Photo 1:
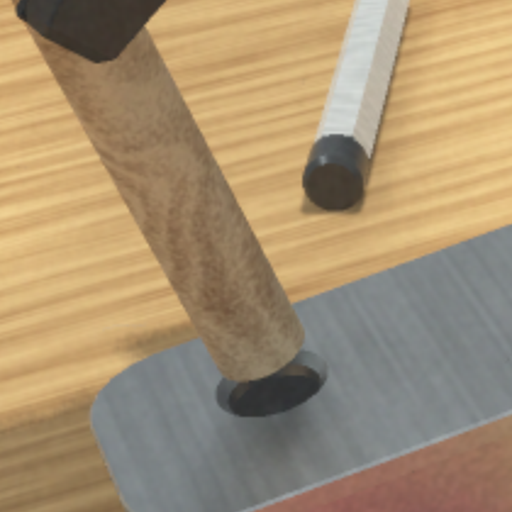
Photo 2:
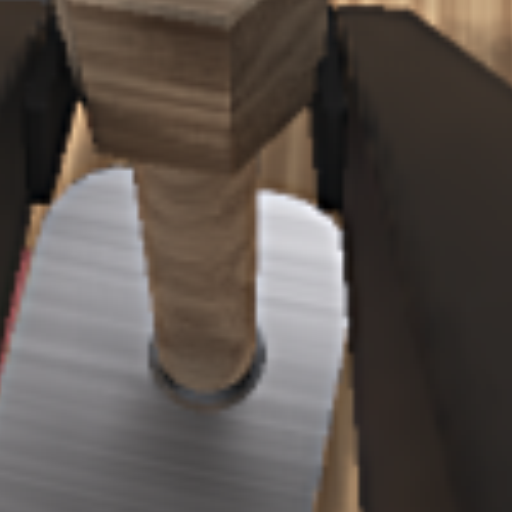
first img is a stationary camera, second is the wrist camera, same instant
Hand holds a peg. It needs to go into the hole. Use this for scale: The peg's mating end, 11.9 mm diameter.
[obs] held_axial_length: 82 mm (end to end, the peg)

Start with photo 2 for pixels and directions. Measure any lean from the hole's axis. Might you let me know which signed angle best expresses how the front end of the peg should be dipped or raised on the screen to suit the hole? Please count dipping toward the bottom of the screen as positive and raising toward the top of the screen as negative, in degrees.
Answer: -10°
